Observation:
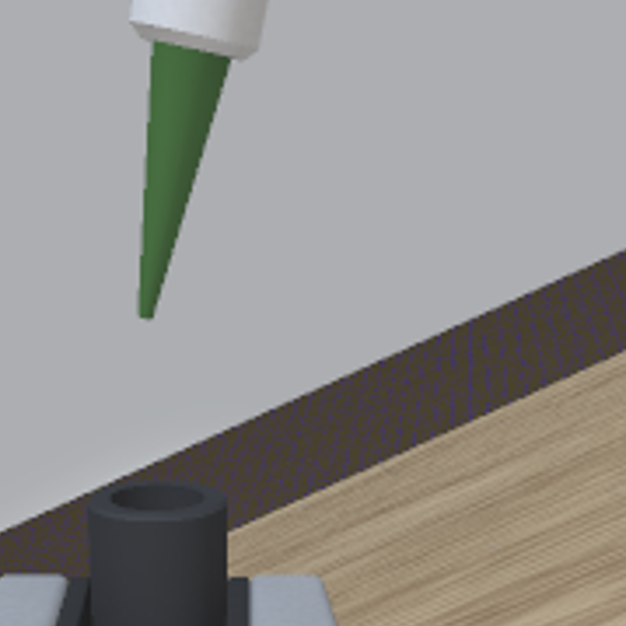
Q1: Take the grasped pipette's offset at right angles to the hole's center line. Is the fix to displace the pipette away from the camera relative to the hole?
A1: Yes
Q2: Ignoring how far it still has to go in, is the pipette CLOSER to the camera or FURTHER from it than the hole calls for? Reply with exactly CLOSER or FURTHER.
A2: CLOSER
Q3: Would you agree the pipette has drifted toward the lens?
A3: Yes
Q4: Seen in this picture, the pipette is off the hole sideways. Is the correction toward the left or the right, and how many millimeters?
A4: Toward the right, 0.7 mm
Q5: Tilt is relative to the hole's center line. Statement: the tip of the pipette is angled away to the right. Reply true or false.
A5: false
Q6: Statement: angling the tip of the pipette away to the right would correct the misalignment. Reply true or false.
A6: true
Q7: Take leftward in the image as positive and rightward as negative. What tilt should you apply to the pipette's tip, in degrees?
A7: -11.7°
